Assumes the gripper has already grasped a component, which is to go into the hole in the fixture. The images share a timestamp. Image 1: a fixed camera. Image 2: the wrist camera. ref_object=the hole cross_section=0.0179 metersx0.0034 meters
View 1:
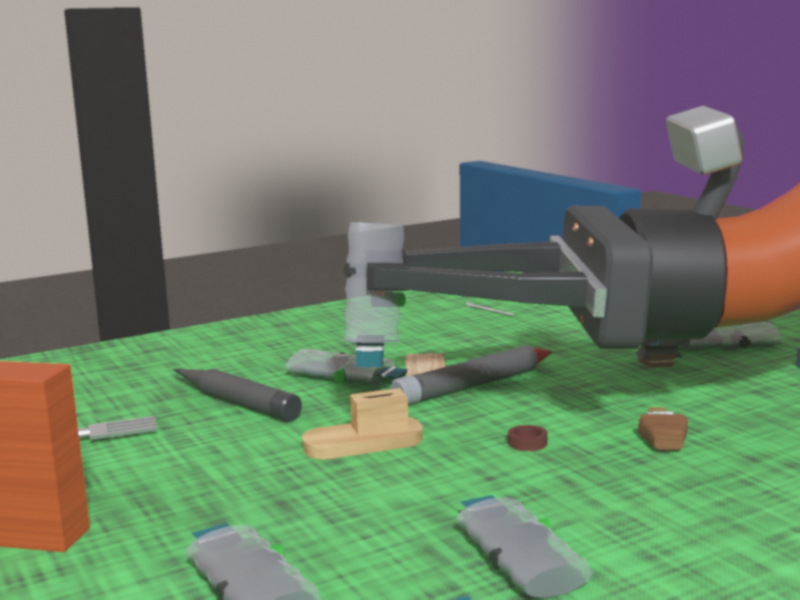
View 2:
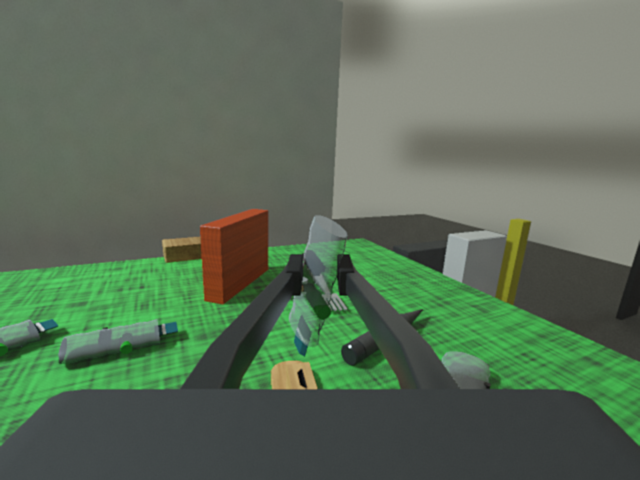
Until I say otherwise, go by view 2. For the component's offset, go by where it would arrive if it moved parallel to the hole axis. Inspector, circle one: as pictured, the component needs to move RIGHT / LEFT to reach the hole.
Right

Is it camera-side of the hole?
No.

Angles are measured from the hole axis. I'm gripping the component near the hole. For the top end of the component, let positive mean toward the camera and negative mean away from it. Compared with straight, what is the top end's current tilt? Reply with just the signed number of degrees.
6

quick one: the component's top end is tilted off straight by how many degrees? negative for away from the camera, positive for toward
+6°

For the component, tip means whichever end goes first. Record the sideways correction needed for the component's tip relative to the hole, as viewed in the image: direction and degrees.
Right, 11°

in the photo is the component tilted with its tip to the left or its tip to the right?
left

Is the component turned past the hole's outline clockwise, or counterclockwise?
counterclockwise

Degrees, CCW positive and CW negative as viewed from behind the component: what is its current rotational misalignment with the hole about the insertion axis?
10°
